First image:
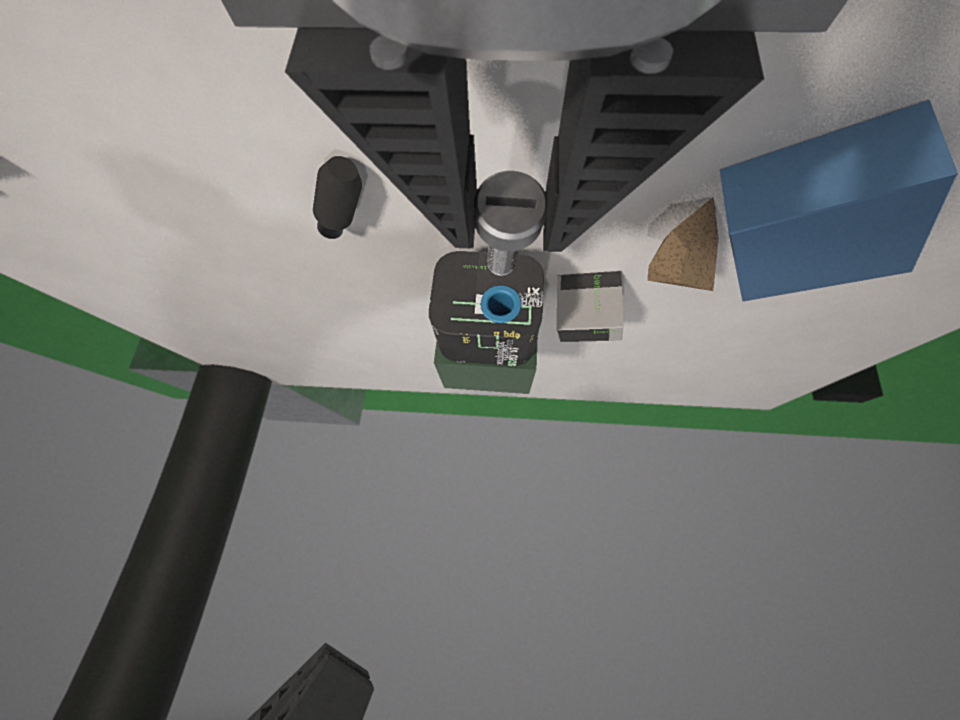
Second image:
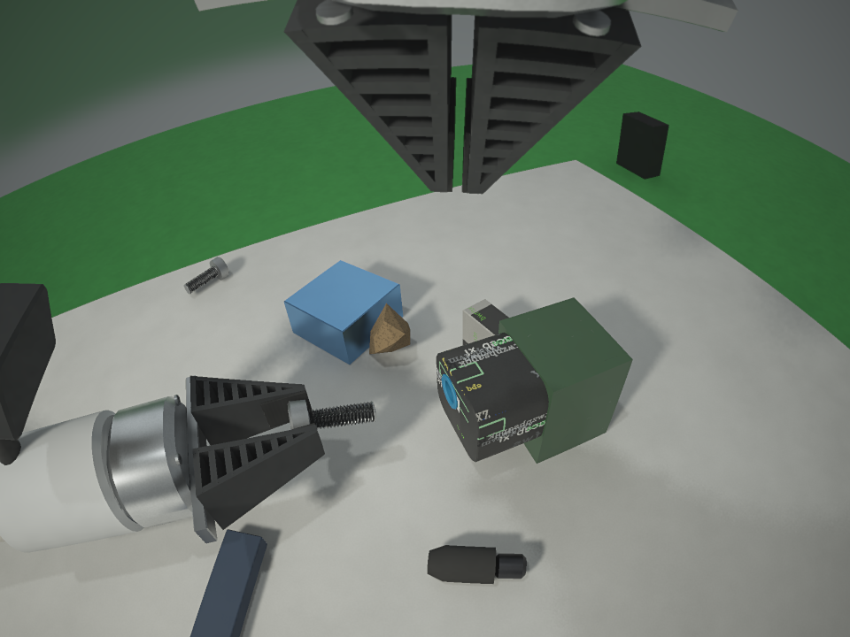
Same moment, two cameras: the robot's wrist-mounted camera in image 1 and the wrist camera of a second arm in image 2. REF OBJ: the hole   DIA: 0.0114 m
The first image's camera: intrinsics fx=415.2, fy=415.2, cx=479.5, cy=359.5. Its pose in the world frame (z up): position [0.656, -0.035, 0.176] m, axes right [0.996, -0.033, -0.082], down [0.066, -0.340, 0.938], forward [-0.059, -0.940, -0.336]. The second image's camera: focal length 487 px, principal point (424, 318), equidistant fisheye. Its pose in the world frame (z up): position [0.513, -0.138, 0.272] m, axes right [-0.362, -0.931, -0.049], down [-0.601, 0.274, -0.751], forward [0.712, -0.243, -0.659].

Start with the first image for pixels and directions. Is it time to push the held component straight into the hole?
No. Tilt the held component's tail end 3° left and 11° away from the camera, pivoting on its tip. Move the held component 3.9 mm away from the camera. Then slide it straight in.
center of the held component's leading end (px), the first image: (501, 262)
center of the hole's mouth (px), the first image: (500, 303)
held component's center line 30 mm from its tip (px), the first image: (508, 219)
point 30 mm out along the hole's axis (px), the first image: (502, 264)
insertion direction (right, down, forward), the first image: [0.03, 0.34, 0.94]
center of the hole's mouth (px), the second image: (448, 392)
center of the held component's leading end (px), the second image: (373, 411)
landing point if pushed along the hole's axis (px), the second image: (448, 387)
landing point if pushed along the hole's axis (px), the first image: (499, 311)

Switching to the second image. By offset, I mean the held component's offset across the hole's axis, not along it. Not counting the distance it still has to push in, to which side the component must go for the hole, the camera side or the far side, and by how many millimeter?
To the far side, 3.2 mm.

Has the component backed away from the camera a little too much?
No
